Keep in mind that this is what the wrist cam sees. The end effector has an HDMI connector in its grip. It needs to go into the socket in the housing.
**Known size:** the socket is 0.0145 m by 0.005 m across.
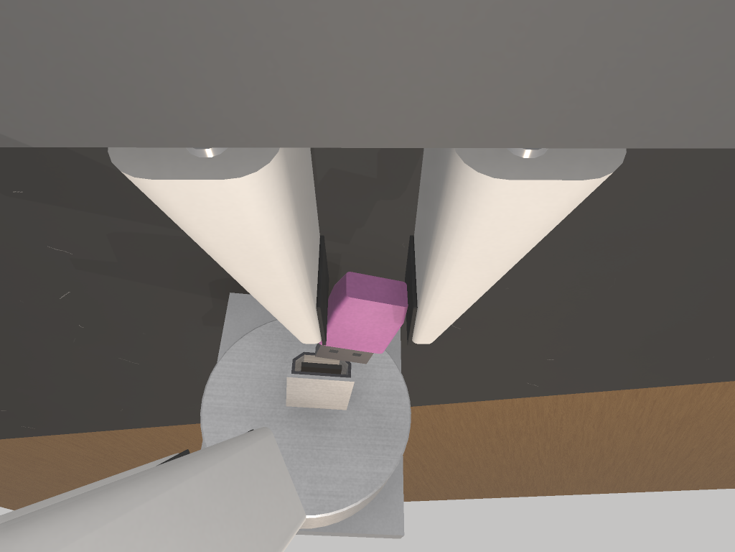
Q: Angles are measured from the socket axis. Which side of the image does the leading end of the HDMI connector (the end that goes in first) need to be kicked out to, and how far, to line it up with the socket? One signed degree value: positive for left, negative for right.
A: -9.9°
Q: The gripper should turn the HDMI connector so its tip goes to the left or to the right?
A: So the tip goes to the right.
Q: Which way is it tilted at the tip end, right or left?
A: left
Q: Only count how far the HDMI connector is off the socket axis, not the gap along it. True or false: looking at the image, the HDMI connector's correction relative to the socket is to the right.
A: False
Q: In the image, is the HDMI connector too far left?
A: No
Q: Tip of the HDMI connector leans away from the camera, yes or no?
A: No
